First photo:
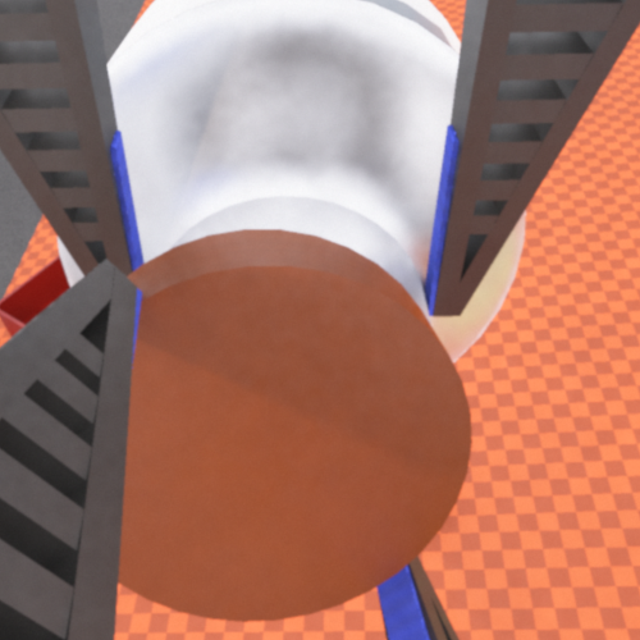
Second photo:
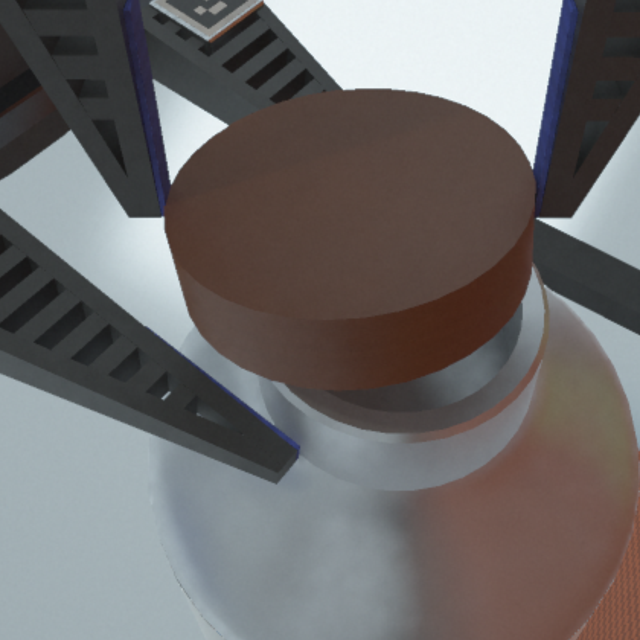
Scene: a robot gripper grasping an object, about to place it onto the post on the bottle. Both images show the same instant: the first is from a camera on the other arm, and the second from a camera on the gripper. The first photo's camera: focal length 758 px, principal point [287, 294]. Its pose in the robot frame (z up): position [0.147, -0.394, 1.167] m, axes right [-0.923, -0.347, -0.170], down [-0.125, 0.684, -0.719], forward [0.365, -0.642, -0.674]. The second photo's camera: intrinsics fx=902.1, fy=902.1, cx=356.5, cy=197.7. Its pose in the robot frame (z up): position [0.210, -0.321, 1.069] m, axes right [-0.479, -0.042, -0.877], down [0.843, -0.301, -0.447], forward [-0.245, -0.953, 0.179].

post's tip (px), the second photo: [398, 299]
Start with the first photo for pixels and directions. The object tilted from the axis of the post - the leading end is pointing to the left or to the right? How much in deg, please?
6 deg left
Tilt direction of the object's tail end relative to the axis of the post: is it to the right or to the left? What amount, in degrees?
6 deg right
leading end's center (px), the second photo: [355, 255]
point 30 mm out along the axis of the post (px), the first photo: [281, 556]
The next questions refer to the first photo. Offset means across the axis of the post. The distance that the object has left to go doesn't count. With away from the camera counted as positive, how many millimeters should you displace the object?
5 mm
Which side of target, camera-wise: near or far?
Near.
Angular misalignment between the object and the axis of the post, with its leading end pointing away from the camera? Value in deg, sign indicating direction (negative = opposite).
11
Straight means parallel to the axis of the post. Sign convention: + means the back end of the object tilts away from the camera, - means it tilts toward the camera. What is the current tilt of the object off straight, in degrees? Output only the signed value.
-11
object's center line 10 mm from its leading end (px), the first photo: [263, 450]
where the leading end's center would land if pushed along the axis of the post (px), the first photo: [262, 356]
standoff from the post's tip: 11 mm
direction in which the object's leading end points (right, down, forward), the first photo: [-0.09, -0.39, 0.91]
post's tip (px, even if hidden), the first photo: [285, 385]
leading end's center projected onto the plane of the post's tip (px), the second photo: [356, 296]
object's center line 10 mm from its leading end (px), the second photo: [349, 200]
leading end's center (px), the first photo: [258, 406]
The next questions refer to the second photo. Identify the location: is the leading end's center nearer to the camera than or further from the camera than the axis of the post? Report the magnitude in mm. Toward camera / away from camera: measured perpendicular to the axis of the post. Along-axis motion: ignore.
0 mm
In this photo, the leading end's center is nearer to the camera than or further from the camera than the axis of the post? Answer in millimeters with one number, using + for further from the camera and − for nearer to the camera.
0
